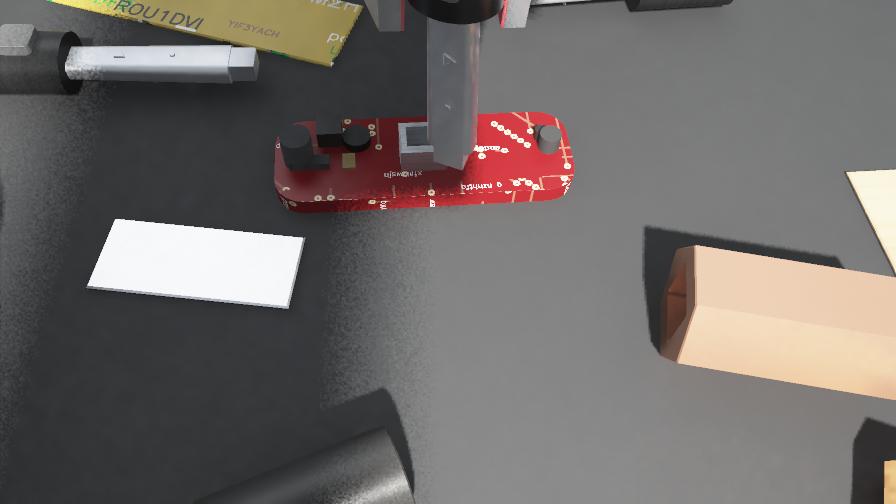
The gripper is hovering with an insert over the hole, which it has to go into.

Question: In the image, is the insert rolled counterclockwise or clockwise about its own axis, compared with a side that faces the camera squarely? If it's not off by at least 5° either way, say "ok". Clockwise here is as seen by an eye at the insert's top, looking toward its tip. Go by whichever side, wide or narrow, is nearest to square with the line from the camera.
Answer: Clockwise
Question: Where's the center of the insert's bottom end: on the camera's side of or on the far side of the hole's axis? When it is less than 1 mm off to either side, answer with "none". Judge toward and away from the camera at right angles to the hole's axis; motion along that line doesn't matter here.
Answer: Camera's side
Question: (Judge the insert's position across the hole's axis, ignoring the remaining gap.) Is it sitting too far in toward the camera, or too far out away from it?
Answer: Too far in toward the camera
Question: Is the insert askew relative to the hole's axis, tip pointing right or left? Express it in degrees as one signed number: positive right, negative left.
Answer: +2.0
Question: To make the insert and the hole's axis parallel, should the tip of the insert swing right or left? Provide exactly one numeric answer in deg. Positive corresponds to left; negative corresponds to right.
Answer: +2.0
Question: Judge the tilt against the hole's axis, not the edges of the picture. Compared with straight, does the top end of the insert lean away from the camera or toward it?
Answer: toward
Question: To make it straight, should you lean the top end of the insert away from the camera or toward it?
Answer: away
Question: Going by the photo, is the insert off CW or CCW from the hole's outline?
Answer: It's off 26.1° CW.
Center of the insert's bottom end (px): (451, 157)
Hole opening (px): (422, 135)
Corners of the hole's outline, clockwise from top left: (405, 127), (438, 125), (440, 144), (407, 146)
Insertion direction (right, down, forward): [-0.05, 0.53, 0.84]
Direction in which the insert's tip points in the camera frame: [-0.01, 0.48, 0.88]
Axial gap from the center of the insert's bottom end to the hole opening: 4.3 mm
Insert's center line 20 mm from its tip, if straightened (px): (456, 95)
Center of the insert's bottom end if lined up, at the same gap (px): (423, 123)
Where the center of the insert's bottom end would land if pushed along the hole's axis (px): (451, 169)
